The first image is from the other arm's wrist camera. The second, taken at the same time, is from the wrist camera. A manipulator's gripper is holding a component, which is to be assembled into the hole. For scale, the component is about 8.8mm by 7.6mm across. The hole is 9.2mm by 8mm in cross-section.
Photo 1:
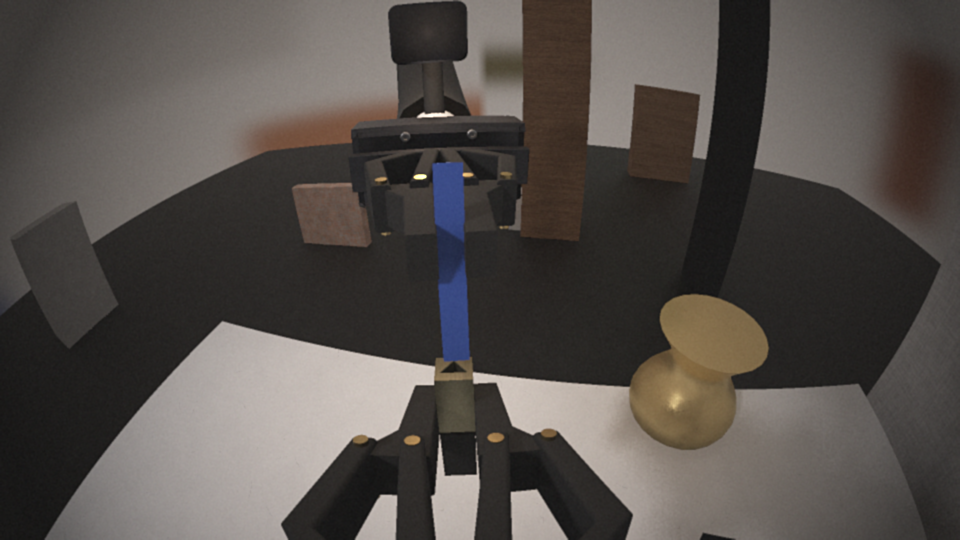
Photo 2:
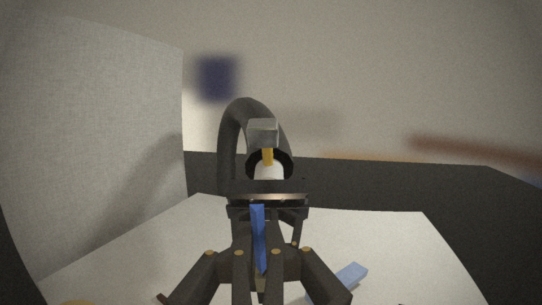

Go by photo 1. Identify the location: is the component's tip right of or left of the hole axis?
right
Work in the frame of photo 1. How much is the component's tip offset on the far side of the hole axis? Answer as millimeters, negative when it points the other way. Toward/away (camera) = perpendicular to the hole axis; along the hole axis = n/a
0.9
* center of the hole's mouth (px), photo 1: (453, 368)
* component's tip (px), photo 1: (456, 357)
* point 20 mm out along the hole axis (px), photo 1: (450, 316)
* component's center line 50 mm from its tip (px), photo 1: (449, 212)
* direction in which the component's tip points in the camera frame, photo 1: [0.02, 0.95, 0.30]
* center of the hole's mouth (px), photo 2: (263, 271)
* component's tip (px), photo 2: (261, 269)
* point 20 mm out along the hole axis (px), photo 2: (262, 256)
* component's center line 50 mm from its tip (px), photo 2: (257, 225)
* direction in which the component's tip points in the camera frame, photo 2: [0.02, 0.92, 0.39]
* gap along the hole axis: 4.0 mm
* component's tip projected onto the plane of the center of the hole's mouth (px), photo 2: (262, 272)
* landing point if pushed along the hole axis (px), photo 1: (456, 366)
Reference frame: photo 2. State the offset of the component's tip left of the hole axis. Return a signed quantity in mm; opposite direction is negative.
1.2
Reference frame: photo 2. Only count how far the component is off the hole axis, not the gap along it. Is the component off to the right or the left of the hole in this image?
The left
